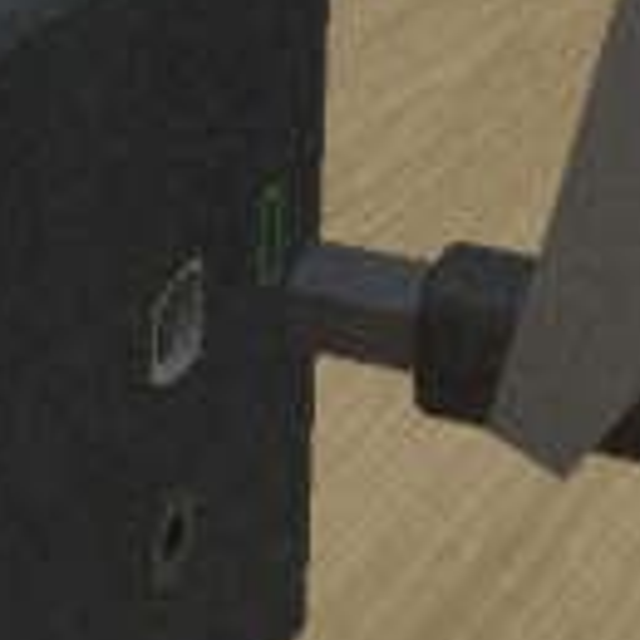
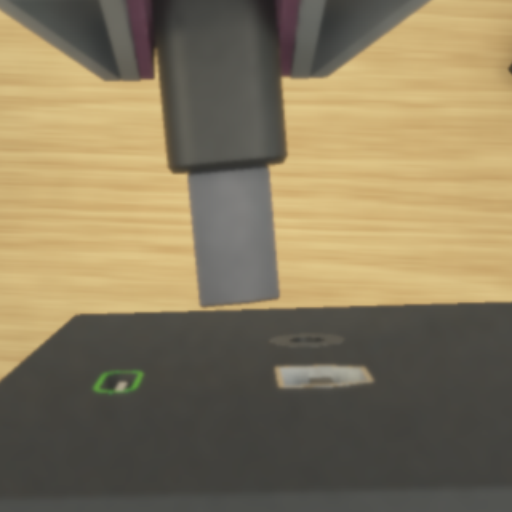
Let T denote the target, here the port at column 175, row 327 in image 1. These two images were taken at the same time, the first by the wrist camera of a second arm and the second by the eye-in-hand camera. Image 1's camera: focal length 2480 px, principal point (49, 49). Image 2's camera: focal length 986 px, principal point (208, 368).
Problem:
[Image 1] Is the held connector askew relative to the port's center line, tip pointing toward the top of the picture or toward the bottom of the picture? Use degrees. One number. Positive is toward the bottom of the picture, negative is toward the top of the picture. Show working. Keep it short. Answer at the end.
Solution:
Tip at (297, 297)
10 mm back along its center line: (410, 321)
If it were straight, that would be at (408, 323)
The difference has a component of 3.1 px toward the top of the picture
At about 12.03 px/mm, that's 3.1 / 12.03 = 0.3 mm
Its tail end leans asin(0.3 / 10) = 2° that way, so its tip points toward the bottom of the picture
So: 2
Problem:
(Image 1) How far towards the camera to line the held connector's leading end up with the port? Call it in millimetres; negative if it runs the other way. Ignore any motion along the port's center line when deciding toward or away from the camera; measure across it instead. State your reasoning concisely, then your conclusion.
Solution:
Image 1: tip at (297, 297), port at (175, 327)
Image 2: tip at (239, 299), port at (322, 375)
Let g be the gap along the axis, d the offset away from image 1's camera, and s the offset downward in image 1
s ≈ -4.8 mm
In image 1 it looks 9.4 mm out along the axis: 0.92 g + 0.38 d = 9.4
In image 2 it looks -7.6 mm across the axis (right is positive): -0.9 d + 0.43 s = -7.6
Solving: g = 7.7 mm, d = 6.2 mm
So: 6.2
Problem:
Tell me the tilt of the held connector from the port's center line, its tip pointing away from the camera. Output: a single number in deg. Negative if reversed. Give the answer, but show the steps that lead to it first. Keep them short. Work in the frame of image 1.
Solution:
If it were straight, the held connector would be seen about 70° from end-on
It's seen about 73° from end-on
Its tail end leans 73 - 70 = 3° further from the camera, so its tip points nearer to the camera
So: -3
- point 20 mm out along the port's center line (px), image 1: (399, 382)
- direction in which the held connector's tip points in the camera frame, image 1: [-0.91, -0.16, 0.39]
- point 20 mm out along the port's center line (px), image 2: (320, 162)
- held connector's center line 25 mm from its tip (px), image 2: (214, 20)
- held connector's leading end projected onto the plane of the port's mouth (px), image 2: (241, 380)
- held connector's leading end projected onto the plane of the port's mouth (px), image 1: (215, 278)
